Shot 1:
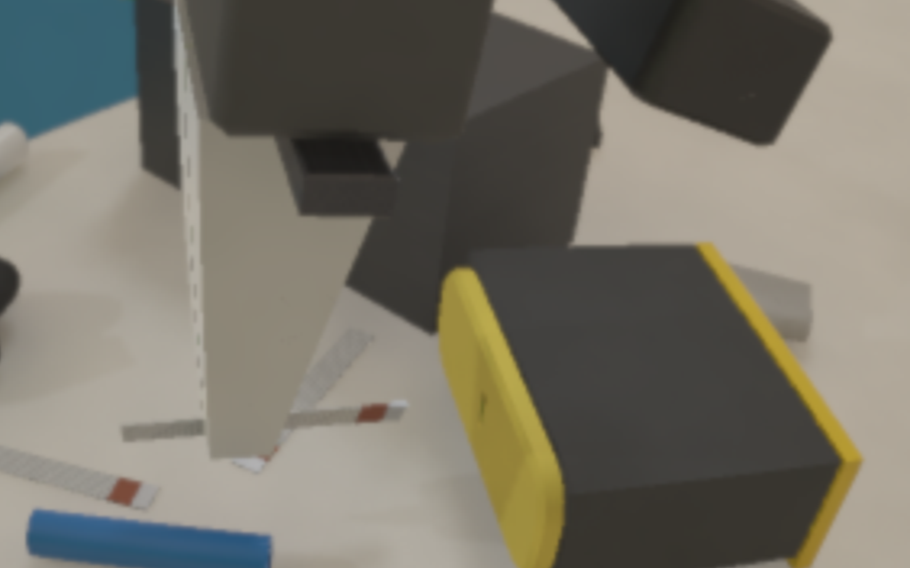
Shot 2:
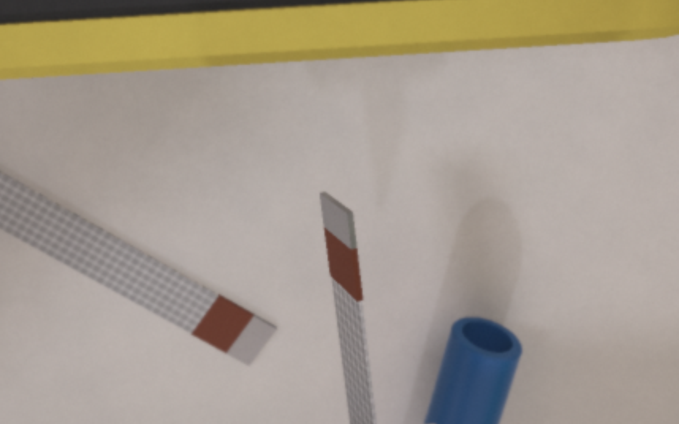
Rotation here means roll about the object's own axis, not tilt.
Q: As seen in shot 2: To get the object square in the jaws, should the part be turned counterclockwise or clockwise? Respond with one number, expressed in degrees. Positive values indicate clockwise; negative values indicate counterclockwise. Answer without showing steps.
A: 21.4
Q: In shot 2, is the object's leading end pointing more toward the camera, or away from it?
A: toward
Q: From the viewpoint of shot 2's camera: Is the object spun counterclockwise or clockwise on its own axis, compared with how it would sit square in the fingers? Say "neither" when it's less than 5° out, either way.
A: counterclockwise
